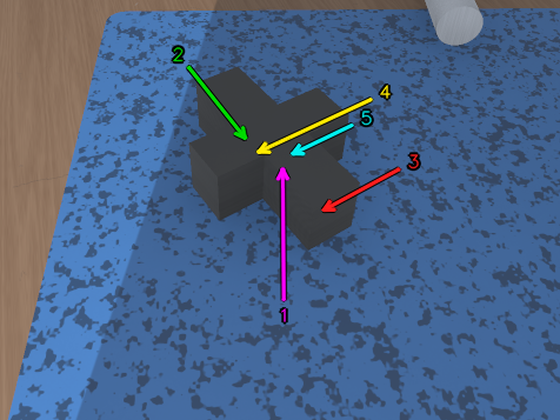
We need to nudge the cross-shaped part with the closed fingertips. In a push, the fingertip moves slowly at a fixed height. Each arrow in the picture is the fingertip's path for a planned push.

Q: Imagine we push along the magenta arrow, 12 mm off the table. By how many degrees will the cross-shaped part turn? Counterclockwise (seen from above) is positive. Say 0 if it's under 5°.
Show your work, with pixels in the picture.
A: The push goes from [283, 299] to [282, 169].
In the picture, it goes mostly up.
The center of mass is at [270, 151].
The push's line passes right of the center of mass.
Pushing up, right of the center of mass, turns it counterclockwise.
Answer: 18
